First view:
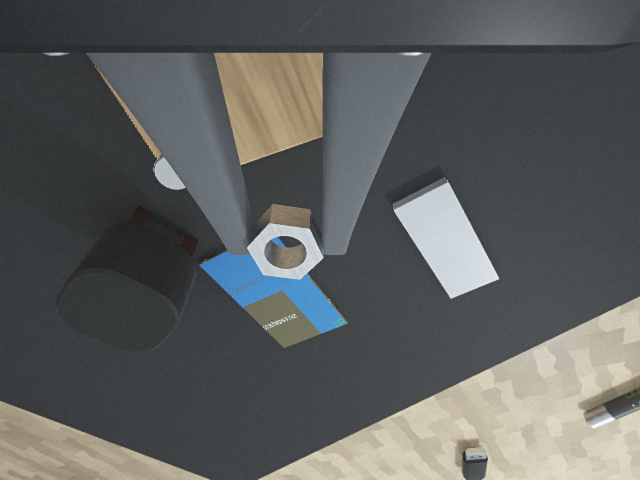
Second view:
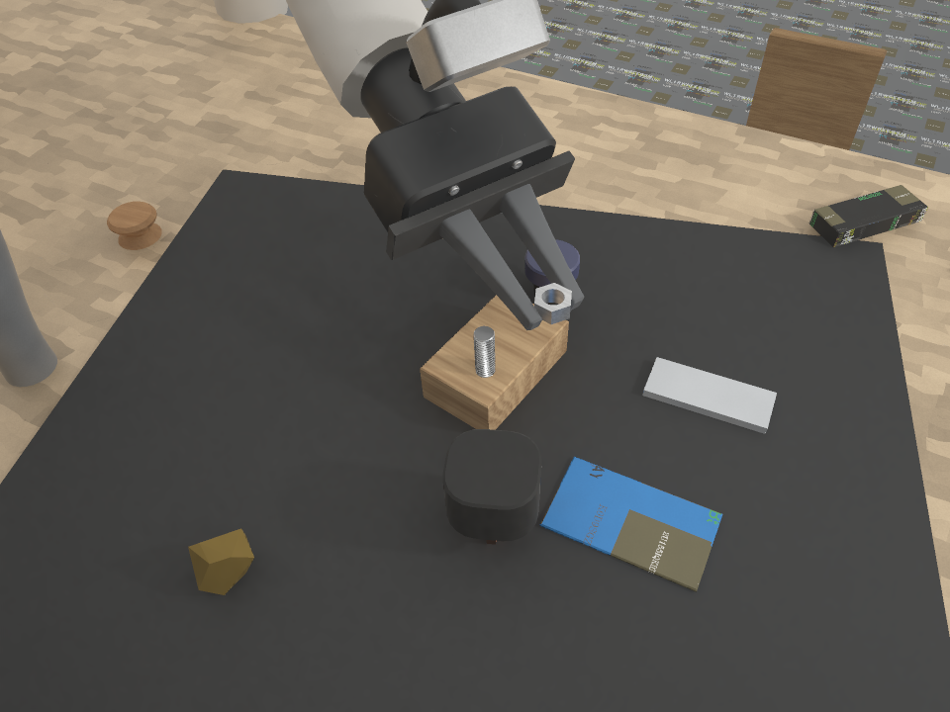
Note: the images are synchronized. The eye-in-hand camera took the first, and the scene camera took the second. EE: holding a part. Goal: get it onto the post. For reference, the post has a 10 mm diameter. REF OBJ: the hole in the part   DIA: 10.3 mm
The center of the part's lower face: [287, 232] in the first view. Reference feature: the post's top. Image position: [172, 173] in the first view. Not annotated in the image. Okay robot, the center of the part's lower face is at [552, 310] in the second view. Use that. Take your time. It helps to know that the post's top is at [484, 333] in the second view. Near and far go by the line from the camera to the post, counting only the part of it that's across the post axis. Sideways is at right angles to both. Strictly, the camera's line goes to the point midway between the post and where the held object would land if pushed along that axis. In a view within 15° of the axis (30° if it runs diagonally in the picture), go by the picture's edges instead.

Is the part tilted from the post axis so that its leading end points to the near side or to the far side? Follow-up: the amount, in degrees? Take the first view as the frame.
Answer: 0°
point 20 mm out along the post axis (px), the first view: [145, 218]
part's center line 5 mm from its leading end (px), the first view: [286, 244]
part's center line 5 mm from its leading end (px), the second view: [552, 302]
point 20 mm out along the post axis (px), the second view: [482, 302]
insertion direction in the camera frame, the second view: [0.03, 0.66, 0.75]
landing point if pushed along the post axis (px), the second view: [551, 323]
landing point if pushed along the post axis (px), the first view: [289, 213]

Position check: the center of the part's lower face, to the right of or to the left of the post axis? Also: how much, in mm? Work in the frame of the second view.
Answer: right, 31.0 mm
